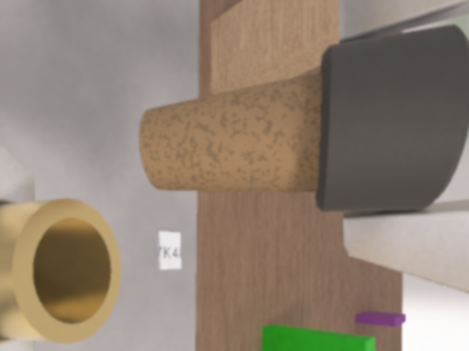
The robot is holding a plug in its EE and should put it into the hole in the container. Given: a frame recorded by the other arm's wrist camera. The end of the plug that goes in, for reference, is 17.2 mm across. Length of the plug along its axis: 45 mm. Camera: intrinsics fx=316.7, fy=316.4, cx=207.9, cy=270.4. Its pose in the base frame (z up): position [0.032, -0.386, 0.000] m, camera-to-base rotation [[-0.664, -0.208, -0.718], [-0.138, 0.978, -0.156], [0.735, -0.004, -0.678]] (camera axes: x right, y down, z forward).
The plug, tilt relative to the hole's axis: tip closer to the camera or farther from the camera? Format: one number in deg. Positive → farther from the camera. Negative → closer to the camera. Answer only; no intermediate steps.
-3
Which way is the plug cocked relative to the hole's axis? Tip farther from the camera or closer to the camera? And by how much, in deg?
closer, 3 degrees
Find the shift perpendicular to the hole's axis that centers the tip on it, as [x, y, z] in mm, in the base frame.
[4.8, 24.1, 3.9]
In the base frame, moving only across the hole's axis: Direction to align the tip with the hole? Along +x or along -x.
+x
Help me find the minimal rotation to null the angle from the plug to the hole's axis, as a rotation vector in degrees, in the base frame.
[1, 3, 1]
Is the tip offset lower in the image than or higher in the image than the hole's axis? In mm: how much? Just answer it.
higher, 19.5 mm
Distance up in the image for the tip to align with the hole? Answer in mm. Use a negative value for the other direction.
-19.5
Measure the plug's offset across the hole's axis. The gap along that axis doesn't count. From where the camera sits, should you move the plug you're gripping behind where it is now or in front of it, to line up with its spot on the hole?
In front
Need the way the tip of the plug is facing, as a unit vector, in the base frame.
[0.43, 0.06, -0.90]
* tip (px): [157, 151]
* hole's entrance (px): [78, 270]
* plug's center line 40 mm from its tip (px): [398, 129]
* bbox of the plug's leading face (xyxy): [138, 108, 173, 190]
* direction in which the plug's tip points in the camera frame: [-0.96, -0.03, 0.30]
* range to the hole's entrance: 5.7 cm
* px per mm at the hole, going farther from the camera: 4.5
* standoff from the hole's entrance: 9.2 mm
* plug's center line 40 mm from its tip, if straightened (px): [402, 115]
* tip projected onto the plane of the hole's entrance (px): [116, 157]
